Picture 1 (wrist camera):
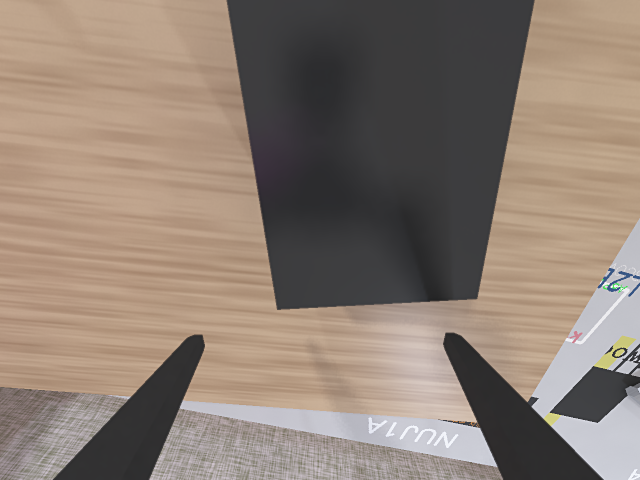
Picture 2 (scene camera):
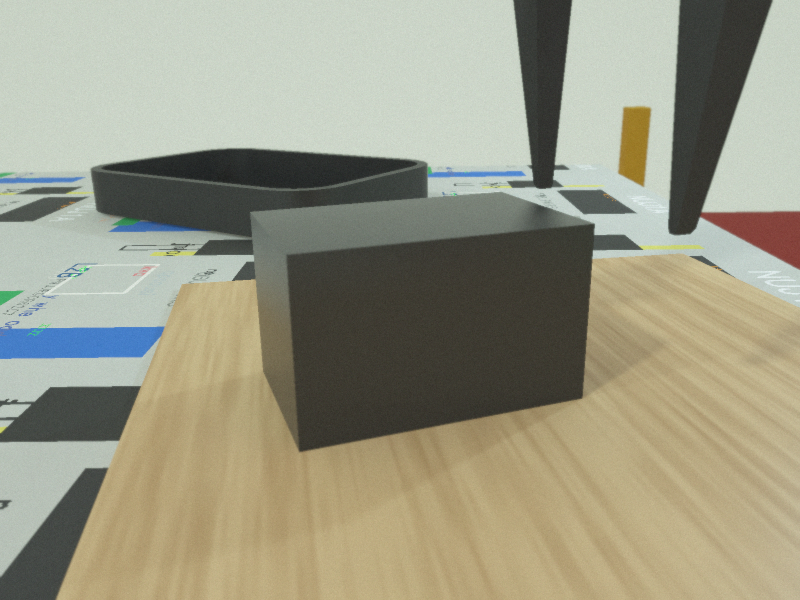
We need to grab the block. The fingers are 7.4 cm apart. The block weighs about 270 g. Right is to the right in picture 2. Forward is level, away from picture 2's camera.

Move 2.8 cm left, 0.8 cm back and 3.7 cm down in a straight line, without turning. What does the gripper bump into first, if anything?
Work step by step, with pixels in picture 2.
Path of the gripper's tip: (601, 207) to (511, 329)
Height above the table: 5.8 cm to 2.1 cm
After 1.6 cm, a finger hits the block at (511, 195).
Answer: The block
